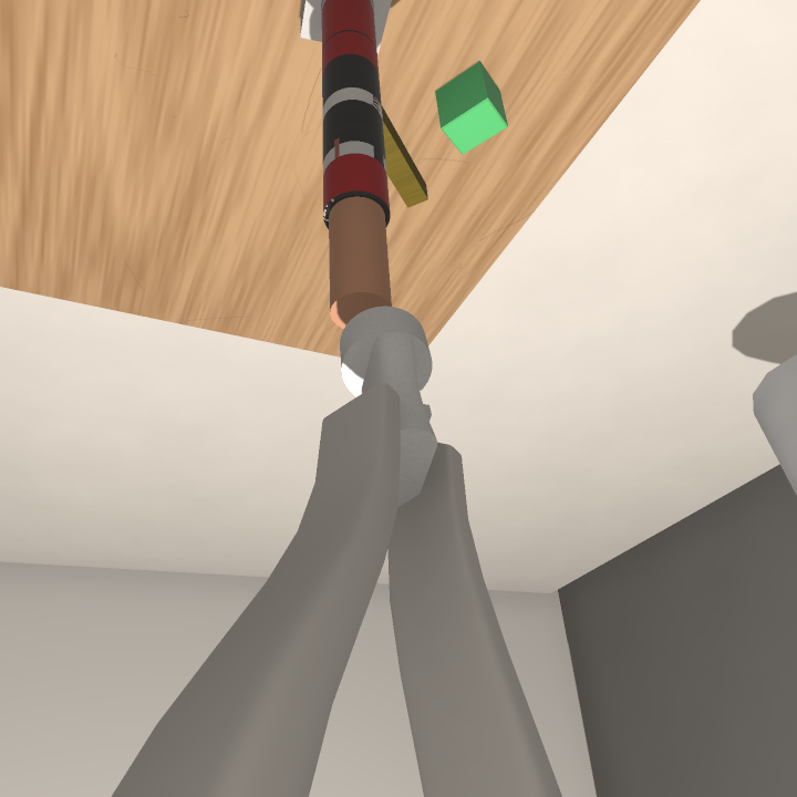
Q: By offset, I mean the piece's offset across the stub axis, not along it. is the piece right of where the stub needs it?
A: yes
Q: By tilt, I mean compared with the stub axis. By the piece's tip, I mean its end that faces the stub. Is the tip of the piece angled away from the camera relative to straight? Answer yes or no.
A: yes
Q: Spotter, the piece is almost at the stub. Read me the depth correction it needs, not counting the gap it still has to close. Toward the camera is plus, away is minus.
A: -2 mm
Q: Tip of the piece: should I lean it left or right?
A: Right.
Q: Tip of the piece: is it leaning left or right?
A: Left.
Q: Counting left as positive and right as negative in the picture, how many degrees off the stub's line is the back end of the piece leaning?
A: -3°
